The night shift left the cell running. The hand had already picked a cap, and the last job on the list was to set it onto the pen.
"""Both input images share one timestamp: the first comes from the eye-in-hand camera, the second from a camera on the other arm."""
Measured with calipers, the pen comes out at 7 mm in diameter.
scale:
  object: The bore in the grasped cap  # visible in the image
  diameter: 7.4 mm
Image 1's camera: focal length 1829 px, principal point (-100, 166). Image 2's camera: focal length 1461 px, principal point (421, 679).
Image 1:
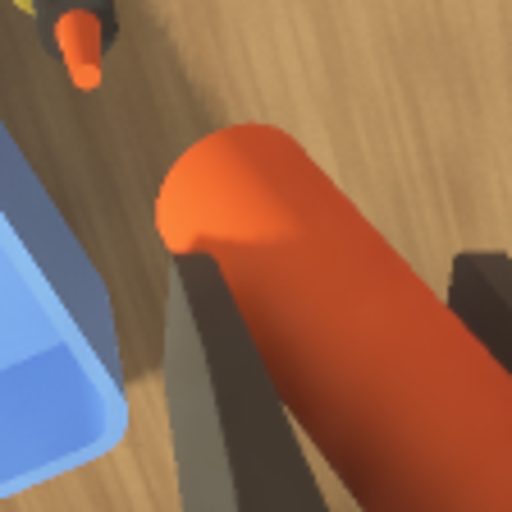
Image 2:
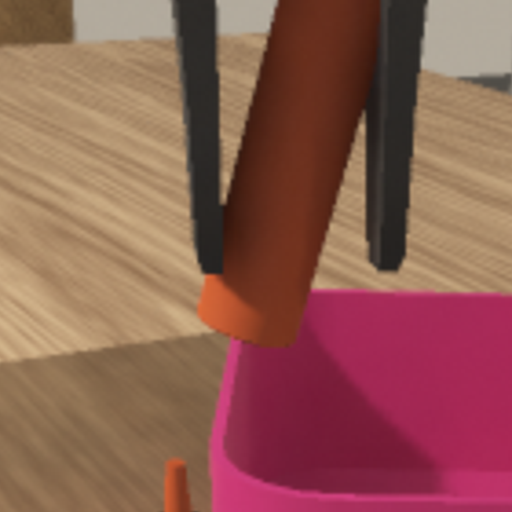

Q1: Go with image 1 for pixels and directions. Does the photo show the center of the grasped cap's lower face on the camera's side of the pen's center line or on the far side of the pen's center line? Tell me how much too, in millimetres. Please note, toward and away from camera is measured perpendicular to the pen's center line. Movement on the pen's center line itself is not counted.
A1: 2.3 mm to the far side

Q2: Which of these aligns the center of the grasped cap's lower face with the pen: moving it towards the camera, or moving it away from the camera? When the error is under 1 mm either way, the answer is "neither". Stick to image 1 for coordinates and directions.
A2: Towards

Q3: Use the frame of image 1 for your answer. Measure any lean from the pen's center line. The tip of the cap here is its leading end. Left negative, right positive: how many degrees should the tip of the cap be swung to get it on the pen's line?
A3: 16°

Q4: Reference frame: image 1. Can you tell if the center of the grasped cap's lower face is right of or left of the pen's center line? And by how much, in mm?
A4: 8.1 mm right

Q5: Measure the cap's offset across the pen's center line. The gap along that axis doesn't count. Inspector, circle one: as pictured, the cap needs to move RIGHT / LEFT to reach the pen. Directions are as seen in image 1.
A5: Left
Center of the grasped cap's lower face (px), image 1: (230, 192)
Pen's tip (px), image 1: (87, 76)
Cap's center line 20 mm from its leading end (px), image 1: (376, 370)
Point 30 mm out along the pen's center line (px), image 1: (132, 321)
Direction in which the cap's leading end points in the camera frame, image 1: [-0.29, -0.51, 0.81]
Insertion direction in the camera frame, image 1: [-0.01, -0.54, 0.84]
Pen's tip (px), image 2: (175, 462)
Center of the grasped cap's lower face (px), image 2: (245, 328)
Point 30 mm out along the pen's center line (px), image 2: (161, 194)
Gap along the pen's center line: 15.6 mm
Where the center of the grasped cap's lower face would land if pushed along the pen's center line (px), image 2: (248, 460)
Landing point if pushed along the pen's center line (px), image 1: (197, 77)

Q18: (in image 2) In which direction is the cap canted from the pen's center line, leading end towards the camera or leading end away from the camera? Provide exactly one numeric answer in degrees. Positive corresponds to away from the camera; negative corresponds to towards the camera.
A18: -1
